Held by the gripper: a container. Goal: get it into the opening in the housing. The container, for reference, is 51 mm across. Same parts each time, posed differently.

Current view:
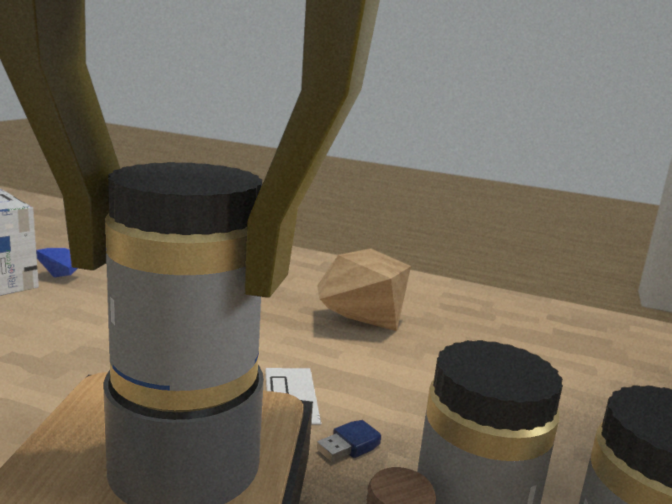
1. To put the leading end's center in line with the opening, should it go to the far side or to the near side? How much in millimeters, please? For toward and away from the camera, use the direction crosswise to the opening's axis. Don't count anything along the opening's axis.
0.0 mm
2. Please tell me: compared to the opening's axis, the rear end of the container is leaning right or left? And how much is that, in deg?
0°
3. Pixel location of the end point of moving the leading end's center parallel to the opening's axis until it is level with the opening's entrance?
(185, 377)
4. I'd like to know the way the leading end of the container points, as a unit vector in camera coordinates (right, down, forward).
[-0.08, 0.95, 0.31]

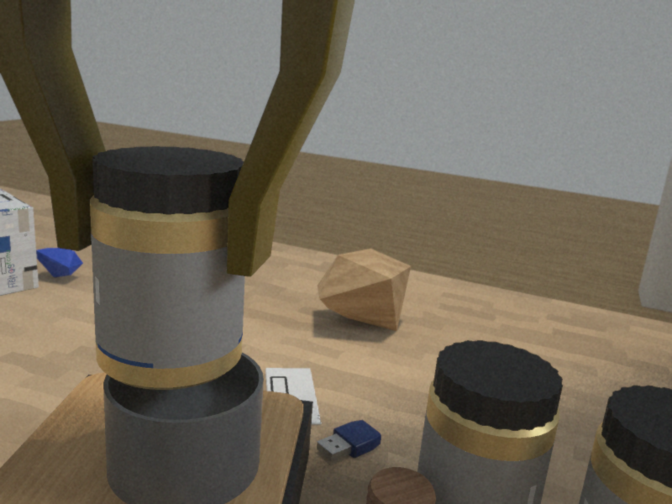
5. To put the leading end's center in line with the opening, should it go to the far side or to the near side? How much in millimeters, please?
Near side, 6.9 mm
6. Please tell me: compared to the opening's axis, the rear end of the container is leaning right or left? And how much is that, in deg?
0°
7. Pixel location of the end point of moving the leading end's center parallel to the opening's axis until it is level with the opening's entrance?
(171, 368)
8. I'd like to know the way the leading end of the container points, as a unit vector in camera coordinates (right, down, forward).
[-0.08, 0.95, 0.31]

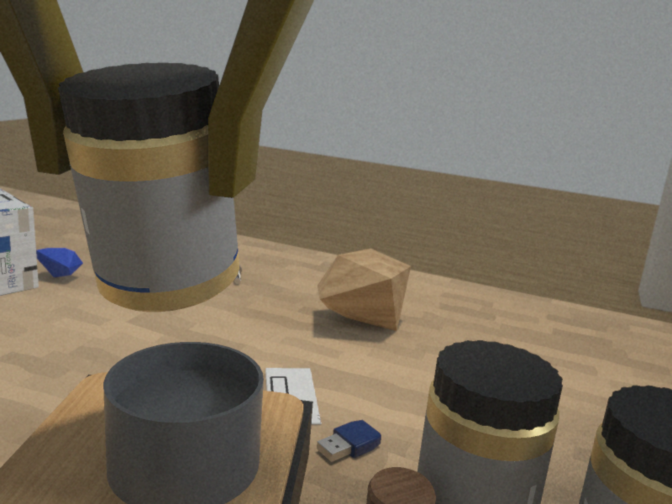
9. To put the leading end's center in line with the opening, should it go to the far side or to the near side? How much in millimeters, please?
Near side, 18.9 mm
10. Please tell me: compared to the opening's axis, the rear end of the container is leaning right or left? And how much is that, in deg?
Left, 7°
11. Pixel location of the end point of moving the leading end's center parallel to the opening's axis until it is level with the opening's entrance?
(170, 352)
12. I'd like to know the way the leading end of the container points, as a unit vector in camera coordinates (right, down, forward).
[0.01, 0.88, 0.47]

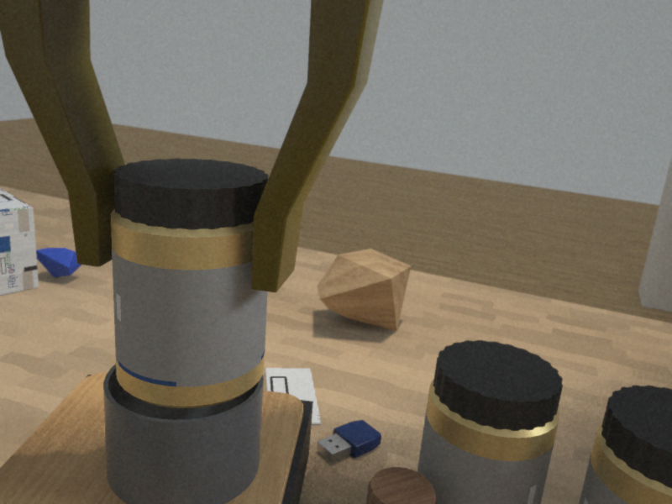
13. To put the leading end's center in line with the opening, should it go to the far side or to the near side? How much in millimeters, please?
Far side, 1.0 mm
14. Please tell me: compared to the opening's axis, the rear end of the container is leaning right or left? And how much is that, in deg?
0°
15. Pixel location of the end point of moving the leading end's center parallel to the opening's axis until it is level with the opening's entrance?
(191, 378)
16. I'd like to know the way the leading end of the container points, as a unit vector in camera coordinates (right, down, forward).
[-0.07, 0.95, 0.30]

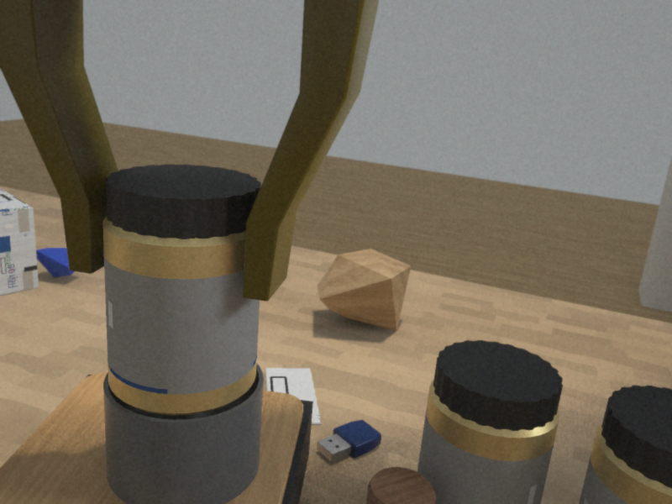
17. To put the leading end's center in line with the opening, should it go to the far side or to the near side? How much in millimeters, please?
Far side, 0.4 mm
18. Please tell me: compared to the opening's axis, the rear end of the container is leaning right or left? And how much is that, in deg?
0°
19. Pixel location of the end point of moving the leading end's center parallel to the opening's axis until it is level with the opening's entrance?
(184, 378)
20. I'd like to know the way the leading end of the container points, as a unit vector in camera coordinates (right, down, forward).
[-0.08, 0.95, 0.31]

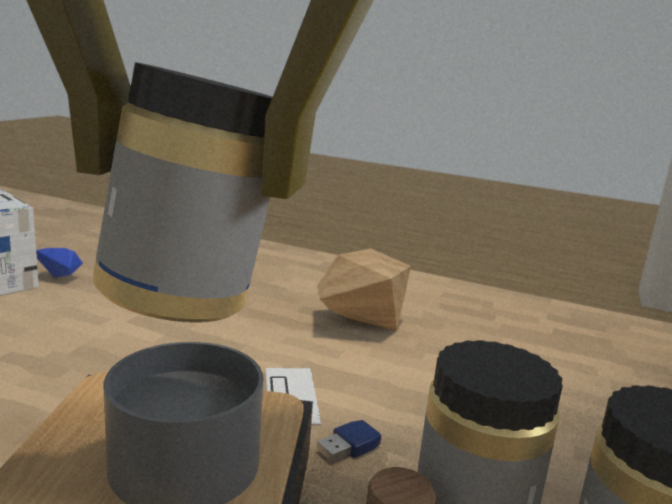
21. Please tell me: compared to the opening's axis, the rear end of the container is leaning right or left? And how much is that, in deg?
Right, 11°
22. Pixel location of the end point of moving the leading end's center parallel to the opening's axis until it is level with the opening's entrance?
(170, 377)
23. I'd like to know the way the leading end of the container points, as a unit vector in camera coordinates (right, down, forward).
[-0.25, 0.94, 0.22]

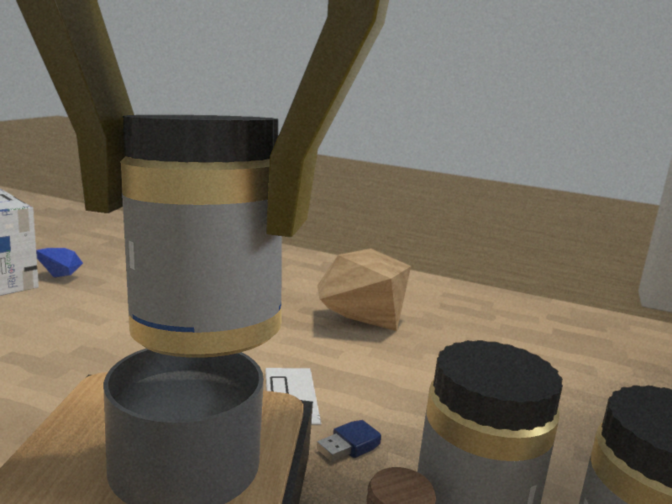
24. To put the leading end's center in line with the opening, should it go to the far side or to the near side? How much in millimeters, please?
Far side, 3.8 mm
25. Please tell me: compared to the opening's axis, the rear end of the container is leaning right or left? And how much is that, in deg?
Left, 2°
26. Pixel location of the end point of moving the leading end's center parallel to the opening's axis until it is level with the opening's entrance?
(206, 382)
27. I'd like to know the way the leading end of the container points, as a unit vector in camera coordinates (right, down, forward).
[-0.02, 0.97, 0.22]
